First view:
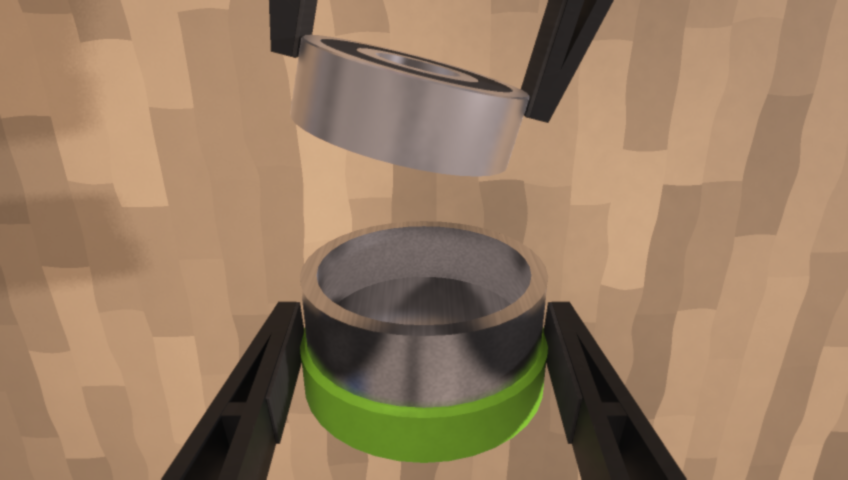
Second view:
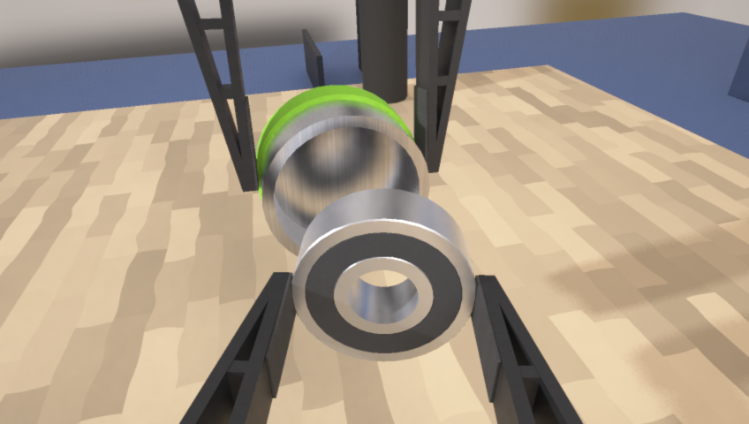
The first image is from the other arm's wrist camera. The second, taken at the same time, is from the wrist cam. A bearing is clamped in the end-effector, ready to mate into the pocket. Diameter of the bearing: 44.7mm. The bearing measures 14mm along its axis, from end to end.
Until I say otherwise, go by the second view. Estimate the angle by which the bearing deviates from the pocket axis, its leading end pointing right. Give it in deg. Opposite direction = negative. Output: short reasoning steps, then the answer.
Leading end at (383, 262)
10 mm back along its center line: (383, 286)
If it were straight, that would be at (393, 285)
The difference has a component of 9.5 px left
At about 4.01 px/mm, that's 9.5 / 4.01 = 2.4 mm
Its tail end leans asin(2.4 / 10) = 14° that way, so its leading end points right
Answer: 14
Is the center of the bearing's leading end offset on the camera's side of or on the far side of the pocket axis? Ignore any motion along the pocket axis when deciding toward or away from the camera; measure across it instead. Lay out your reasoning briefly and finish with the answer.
The second view: leading end at (383, 262), pocket at (348, 197)
The first view: leading end at (401, 136), pocket at (424, 266)
Let g be the gap along the axis, d the offset away from the second view's camera, and s the offset to the right in the second view
s ≈ 2.5 mm
In the second view it looks 19.4 mm out along the axis: 0.49 g + 0.87 d - 0.02 s = 19.4
In the first view it looks 26.6 mm out along the axis: 0.89 g + 0.43 d - 0.14 s = 26.6
Solving: g = 26.8 mm, d = 7.3 mm
Answer: far side
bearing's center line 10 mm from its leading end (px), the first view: (413, 87)
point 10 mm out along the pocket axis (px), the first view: (424, 223)
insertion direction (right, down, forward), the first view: [0.00, 0.91, 0.41]
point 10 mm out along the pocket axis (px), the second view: (354, 213)
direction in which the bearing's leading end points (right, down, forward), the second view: [0.02, -0.51, 0.86]
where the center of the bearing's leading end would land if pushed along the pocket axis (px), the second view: (363, 213)
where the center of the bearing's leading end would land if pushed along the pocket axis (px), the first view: (403, 254)
